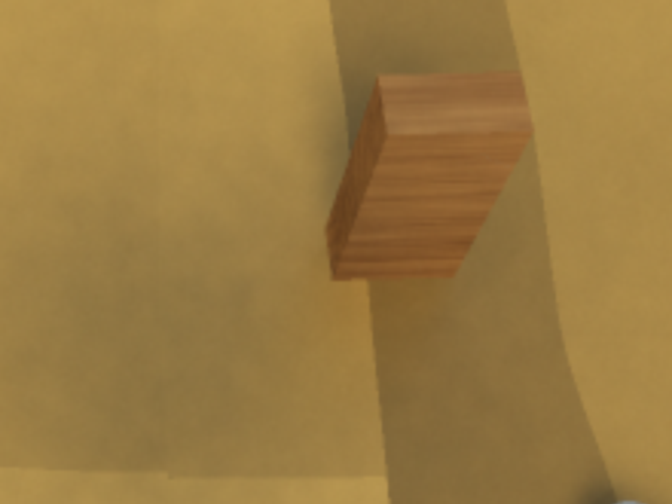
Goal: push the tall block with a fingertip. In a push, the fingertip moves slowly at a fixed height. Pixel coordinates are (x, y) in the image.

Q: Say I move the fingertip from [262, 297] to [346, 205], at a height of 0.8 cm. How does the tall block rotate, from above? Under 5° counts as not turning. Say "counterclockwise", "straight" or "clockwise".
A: clockwise
